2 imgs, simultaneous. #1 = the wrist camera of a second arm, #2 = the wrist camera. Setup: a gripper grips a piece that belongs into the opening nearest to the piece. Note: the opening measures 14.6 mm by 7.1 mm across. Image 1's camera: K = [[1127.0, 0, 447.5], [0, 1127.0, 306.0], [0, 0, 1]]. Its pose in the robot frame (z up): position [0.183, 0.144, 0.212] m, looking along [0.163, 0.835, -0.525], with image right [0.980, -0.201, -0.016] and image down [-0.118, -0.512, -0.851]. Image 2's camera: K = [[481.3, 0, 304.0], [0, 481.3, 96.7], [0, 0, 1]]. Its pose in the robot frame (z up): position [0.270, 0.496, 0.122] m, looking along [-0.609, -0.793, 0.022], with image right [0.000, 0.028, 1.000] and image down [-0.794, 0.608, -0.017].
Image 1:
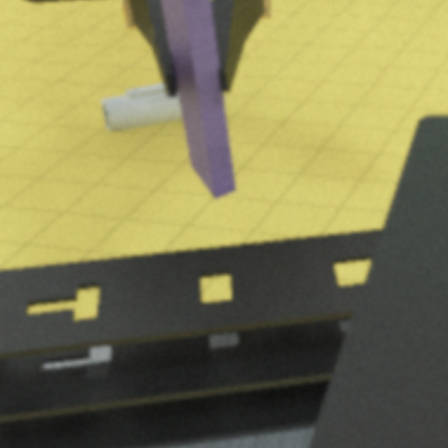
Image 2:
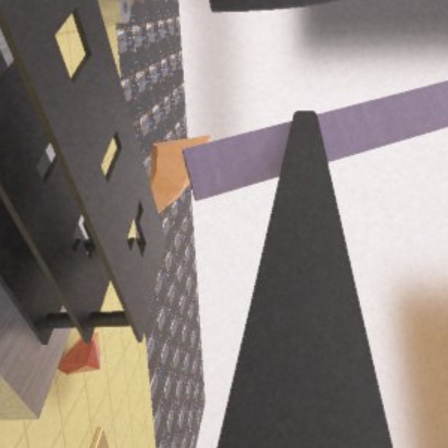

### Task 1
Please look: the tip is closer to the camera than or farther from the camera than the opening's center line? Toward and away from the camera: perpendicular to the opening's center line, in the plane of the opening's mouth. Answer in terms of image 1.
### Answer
Farther

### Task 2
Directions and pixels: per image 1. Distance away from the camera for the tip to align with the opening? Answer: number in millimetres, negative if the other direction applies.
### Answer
-10.7

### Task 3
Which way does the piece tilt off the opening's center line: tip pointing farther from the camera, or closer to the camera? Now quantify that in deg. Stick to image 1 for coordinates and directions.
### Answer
21 deg farther

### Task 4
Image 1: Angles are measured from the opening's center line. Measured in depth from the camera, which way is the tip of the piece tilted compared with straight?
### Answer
Away from the camera

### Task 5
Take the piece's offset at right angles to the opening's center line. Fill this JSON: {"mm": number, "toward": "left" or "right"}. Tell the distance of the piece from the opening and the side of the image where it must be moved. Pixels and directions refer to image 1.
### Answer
{"mm": 3.1, "toward": "left"}

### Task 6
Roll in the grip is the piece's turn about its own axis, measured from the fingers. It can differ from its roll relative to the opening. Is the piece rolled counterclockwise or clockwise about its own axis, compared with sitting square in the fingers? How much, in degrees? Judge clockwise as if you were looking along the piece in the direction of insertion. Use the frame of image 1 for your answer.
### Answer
23 deg counterclockwise

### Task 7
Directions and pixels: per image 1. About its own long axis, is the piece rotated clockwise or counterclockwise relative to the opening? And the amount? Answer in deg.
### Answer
22 deg counterclockwise

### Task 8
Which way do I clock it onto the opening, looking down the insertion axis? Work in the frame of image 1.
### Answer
Clockwise

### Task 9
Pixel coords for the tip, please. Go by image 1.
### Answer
[213, 179]

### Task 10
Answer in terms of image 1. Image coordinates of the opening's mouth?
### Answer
[215, 285]

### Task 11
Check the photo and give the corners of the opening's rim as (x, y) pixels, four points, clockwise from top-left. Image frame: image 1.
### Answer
[200, 273], [228, 270], [231, 298], [201, 302]

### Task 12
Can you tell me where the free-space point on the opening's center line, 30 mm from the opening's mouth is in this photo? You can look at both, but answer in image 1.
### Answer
[200, 176]

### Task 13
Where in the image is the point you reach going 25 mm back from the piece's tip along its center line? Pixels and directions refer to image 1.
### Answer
[201, 103]

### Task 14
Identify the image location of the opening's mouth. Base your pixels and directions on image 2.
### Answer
[112, 156]

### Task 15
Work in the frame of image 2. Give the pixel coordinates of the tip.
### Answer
[188, 175]

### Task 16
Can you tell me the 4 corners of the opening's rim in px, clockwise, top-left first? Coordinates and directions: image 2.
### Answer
[116, 130], [122, 147], [107, 183], [101, 165]

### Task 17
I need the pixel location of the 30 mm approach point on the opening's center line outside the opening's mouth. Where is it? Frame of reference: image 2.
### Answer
[216, 153]

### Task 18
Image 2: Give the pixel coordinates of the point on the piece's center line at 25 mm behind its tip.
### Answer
[276, 151]

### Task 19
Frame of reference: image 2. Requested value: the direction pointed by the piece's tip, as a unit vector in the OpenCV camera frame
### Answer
[-0.93, 0.23, -0.30]

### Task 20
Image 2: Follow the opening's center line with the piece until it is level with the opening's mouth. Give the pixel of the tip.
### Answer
[98, 177]

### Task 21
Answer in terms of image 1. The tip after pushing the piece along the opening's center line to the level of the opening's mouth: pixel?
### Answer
[225, 263]
